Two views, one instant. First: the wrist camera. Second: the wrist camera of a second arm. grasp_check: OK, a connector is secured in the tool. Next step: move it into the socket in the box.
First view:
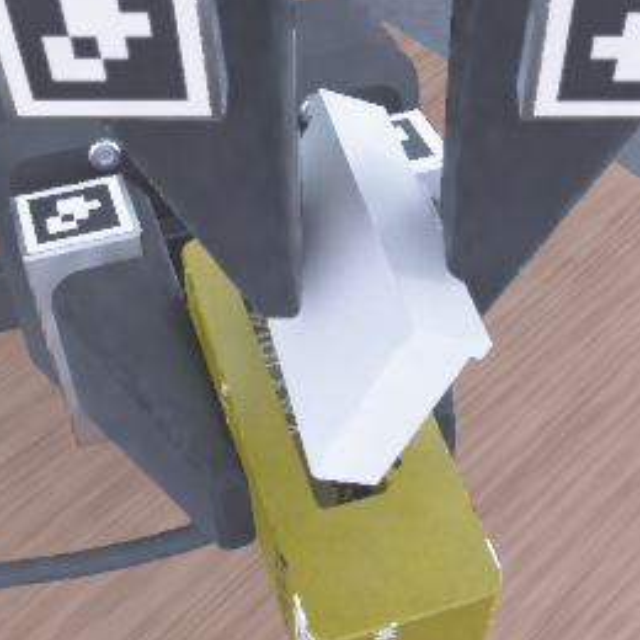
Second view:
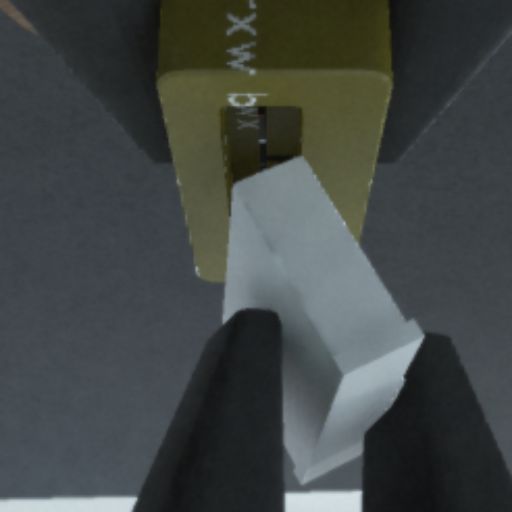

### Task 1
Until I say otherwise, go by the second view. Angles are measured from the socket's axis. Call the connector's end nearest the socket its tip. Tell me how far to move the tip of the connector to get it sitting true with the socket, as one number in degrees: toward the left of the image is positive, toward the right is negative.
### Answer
-27.7°

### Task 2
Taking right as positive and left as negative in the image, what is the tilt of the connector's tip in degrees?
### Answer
-27.7°

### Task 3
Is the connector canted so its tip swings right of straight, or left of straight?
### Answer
Left

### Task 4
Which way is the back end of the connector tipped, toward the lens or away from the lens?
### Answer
Toward the lens

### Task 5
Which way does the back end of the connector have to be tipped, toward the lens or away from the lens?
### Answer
Away from the lens

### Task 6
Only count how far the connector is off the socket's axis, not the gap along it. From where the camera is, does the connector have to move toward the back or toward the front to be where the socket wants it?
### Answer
front

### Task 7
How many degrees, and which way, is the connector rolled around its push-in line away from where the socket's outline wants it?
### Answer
5.9° clockwise.

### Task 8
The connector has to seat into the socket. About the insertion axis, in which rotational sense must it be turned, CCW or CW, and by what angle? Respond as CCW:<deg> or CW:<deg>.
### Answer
CCW:5.9

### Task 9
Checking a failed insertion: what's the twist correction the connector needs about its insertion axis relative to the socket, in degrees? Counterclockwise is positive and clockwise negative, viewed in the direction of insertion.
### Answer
5.9°

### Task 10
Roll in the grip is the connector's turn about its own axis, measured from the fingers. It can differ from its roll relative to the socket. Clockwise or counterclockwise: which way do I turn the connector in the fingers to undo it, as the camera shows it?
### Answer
clockwise

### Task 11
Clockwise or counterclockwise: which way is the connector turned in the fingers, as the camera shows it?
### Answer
counterclockwise

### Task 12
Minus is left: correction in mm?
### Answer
0.7 mm

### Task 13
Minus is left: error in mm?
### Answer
-0.7 mm

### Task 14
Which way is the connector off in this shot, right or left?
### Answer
It's off to the left.
